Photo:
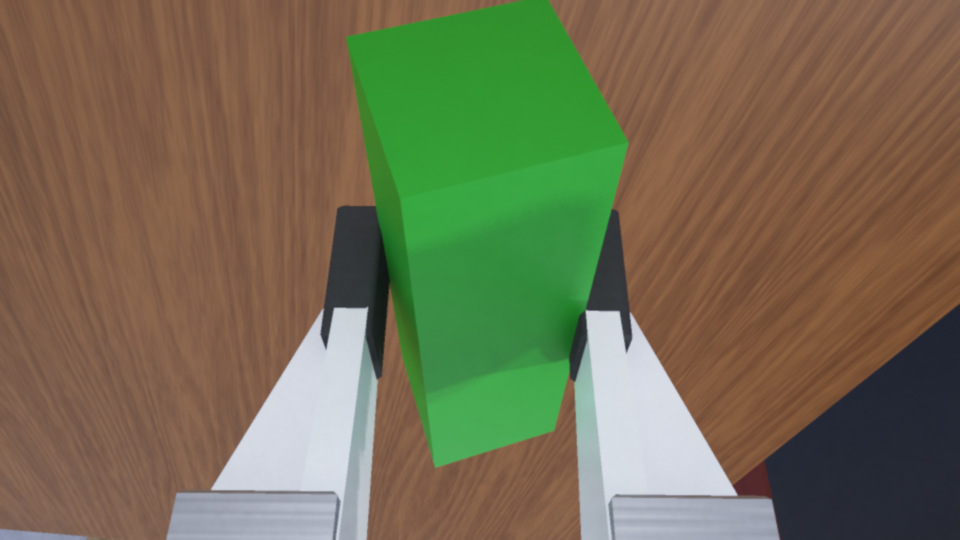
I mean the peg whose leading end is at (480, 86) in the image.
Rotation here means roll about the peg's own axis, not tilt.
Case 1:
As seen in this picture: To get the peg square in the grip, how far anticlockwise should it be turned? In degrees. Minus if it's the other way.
-18
